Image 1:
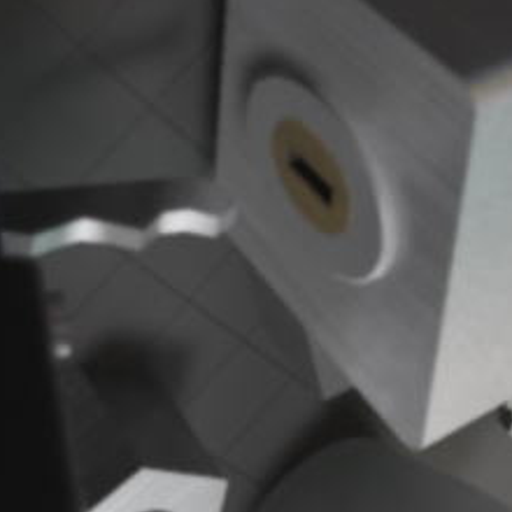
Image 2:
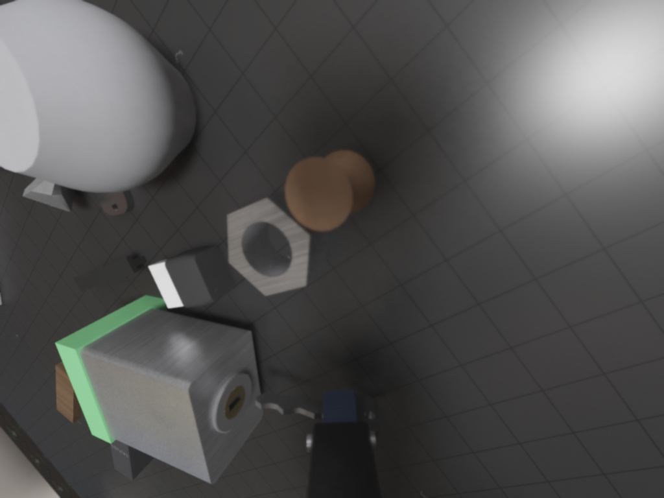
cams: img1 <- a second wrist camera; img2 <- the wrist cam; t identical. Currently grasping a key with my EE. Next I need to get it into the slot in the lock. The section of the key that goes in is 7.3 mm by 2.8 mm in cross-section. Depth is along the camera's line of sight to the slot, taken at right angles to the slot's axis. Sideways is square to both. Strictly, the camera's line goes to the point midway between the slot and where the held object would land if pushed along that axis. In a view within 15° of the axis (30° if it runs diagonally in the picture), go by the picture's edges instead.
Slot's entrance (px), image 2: (235, 402)
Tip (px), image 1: (231, 206)
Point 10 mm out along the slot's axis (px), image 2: (255, 408)
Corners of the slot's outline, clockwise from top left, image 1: (288, 143), (334, 188), (331, 209), (286, 163)
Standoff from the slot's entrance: 9.5 mm
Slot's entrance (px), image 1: (309, 175)
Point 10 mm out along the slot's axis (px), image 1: (240, 205)
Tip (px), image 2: (256, 400)
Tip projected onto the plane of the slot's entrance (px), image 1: (296, 178)
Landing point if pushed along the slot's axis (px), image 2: (237, 394)

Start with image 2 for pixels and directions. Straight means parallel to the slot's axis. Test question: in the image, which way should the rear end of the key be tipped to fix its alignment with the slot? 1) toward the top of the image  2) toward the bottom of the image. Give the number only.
2
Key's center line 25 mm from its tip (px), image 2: (316, 410)

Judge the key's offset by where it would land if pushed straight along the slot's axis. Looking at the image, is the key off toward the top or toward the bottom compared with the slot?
It's off toward the top of the image.

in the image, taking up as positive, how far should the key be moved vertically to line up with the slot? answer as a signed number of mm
-3.0 mm

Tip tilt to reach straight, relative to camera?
13° away from the camera.

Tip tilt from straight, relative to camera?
13° toward the camera.
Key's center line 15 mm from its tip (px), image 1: (108, 217)

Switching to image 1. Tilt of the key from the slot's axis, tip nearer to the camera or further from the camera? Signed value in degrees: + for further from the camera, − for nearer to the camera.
-4

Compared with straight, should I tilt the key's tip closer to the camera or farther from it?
Farther from the camera.

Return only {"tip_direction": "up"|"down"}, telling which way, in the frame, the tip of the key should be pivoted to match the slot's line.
{"tip_direction": "up"}

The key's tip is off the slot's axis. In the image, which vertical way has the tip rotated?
Down
